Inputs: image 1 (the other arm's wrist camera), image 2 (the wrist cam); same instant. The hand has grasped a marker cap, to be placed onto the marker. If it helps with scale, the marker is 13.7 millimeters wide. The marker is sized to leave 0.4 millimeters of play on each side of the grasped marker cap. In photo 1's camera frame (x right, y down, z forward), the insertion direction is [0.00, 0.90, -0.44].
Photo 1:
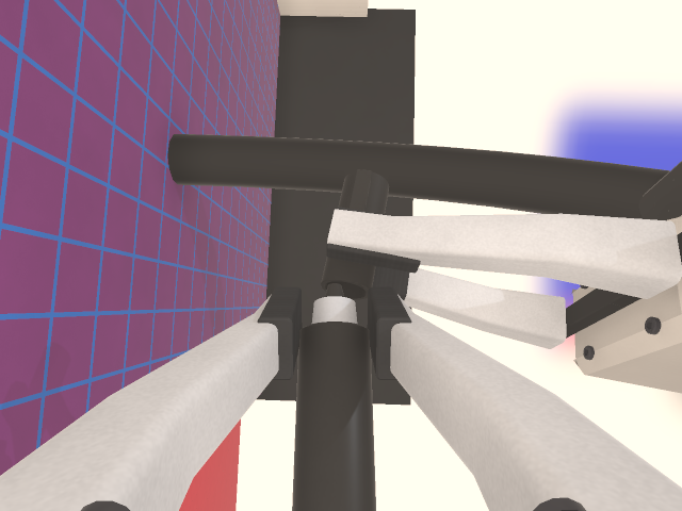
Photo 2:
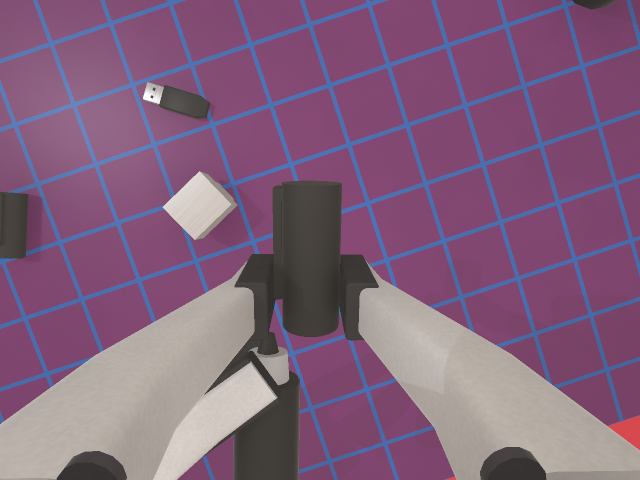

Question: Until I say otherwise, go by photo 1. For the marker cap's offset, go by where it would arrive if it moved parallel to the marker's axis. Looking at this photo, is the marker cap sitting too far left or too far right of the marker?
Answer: It's sitting too far right.
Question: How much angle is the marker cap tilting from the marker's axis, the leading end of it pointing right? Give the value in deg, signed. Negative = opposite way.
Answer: -11
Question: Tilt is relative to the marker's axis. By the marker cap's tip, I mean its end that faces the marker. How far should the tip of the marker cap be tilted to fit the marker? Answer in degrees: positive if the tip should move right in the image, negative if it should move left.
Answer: +11°
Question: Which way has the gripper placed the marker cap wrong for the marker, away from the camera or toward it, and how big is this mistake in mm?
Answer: Away from the camera, 13.4 mm.
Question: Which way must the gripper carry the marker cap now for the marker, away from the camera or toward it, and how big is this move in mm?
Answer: Toward the camera, 13.4 mm.
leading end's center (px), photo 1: (345, 290)
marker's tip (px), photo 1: (334, 285)
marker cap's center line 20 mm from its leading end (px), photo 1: (355, 238)
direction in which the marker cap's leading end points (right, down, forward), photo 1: [-0.19, 0.89, -0.42]
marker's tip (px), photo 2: (268, 333)
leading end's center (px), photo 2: (310, 324)
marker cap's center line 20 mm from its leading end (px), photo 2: (311, 262)
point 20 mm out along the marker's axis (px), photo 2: (269, 270)
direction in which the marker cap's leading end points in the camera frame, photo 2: [-0.01, 0.98, 0.22]
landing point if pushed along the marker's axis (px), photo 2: (310, 337)
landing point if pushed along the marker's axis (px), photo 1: (345, 300)
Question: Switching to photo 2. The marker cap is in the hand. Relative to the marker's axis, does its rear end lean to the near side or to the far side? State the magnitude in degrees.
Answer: 11° to the near side
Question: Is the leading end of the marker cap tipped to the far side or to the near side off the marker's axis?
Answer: far side
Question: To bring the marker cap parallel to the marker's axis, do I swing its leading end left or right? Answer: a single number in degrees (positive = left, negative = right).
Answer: +1
